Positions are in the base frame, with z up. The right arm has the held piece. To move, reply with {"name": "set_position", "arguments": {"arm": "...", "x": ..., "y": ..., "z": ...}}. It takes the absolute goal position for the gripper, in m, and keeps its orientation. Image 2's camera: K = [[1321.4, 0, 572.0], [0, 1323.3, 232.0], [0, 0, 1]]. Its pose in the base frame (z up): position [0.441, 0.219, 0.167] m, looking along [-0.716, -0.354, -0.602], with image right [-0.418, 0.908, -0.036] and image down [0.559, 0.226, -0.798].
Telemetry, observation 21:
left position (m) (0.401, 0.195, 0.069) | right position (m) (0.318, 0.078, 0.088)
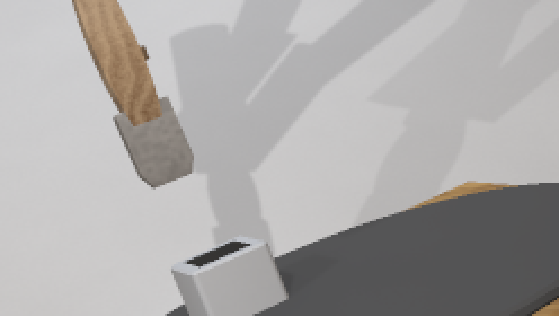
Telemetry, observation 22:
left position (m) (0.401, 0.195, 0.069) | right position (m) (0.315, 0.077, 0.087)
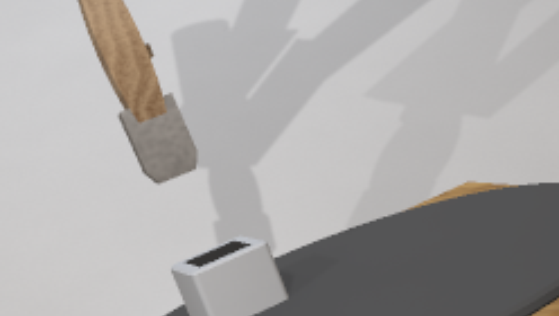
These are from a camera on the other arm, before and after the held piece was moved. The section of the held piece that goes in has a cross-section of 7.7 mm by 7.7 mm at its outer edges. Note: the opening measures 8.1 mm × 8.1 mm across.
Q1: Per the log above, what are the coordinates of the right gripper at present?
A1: (0.315, 0.077, 0.087)
